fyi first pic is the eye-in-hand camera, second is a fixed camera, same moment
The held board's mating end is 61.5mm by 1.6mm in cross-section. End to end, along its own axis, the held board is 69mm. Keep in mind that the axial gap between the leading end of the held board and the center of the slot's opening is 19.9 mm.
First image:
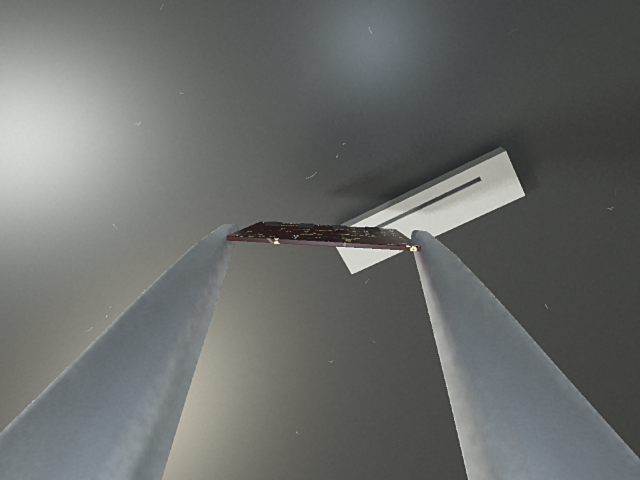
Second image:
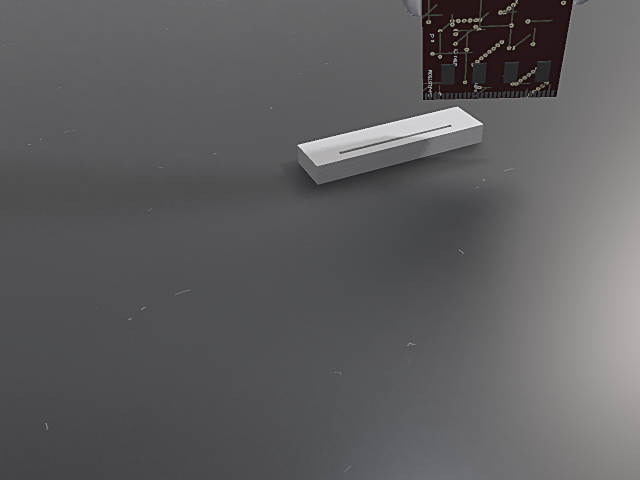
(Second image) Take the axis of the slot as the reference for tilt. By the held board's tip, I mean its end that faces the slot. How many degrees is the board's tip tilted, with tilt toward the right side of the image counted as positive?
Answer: 2.1°

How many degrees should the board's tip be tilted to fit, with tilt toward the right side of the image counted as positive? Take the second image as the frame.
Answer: -2.1°

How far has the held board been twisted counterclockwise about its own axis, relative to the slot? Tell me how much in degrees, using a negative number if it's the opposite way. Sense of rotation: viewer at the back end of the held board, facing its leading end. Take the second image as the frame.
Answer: -31.1

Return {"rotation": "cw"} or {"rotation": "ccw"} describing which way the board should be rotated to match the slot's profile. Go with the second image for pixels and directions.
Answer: {"rotation": "ccw"}

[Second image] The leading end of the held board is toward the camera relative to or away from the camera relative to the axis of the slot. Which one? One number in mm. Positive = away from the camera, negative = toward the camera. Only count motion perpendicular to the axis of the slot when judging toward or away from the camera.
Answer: 7.3

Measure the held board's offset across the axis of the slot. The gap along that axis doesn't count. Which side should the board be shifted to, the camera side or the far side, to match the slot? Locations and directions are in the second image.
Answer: The camera side, 7.3 mm.

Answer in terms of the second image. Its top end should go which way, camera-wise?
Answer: Away from the camera.

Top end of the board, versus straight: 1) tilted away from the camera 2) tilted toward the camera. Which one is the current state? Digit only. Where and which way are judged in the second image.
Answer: 2
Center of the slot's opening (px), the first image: (419, 207)
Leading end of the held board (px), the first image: (327, 226)
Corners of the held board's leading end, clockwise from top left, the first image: (262, 221), (393, 228), (392, 232), (262, 225)
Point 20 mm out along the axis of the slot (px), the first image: (423, 221)
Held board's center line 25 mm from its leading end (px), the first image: (326, 231)
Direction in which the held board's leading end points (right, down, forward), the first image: [0.04, -0.10, 0.99]
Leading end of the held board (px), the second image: (488, 97)
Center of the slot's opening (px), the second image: (396, 138)
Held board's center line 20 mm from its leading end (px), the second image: (491, 63)
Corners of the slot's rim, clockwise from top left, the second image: (339, 151), (448, 124), (450, 126), (341, 153)
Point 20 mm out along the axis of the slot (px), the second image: (397, 100)
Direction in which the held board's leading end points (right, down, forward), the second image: [0.12, 0.62, 0.77]
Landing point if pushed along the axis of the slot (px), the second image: (484, 135)
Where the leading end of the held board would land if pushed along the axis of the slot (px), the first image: (330, 212)
